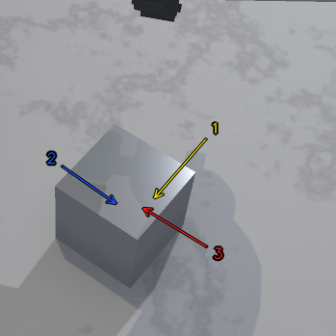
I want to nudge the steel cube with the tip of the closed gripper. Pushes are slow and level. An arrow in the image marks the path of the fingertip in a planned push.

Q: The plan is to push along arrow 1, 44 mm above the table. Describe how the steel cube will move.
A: It slides, and turns clockwise by about 35° (seen from above).
